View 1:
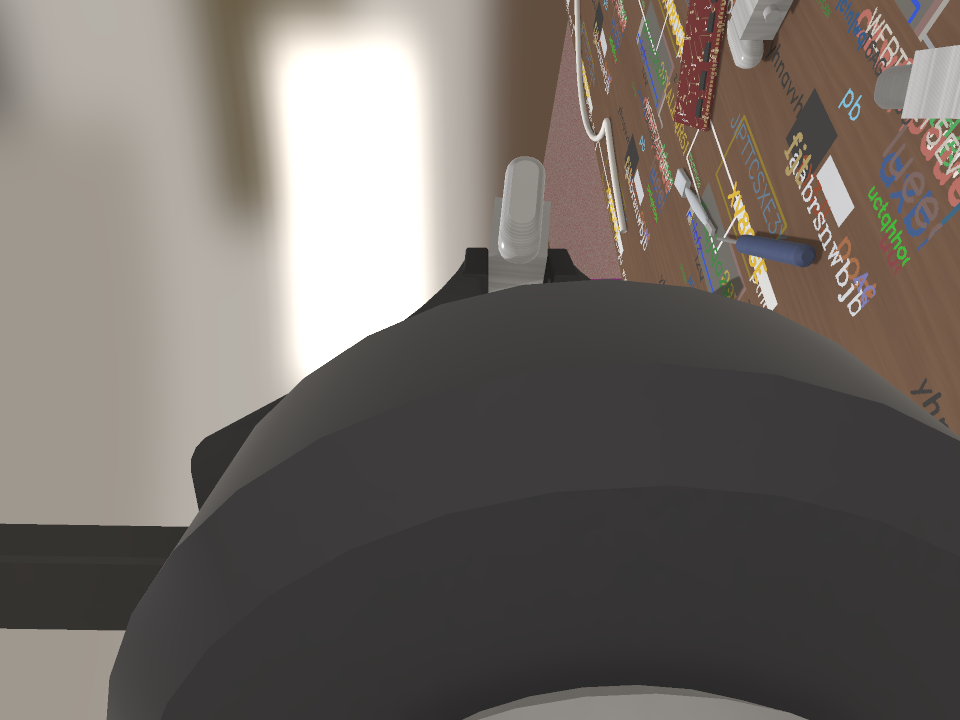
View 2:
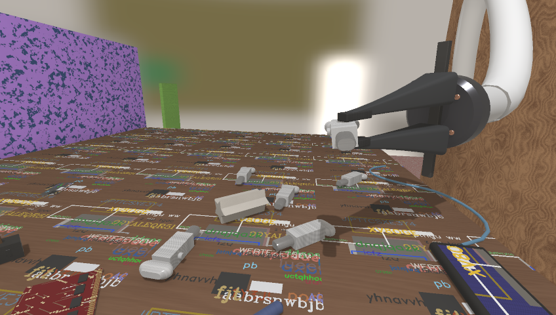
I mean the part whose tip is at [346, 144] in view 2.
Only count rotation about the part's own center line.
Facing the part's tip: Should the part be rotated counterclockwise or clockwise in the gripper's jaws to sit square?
clockwise
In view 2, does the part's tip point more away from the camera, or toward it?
toward
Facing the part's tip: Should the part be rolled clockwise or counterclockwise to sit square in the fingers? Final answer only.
clockwise
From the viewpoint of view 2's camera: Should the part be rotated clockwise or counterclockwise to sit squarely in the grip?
clockwise
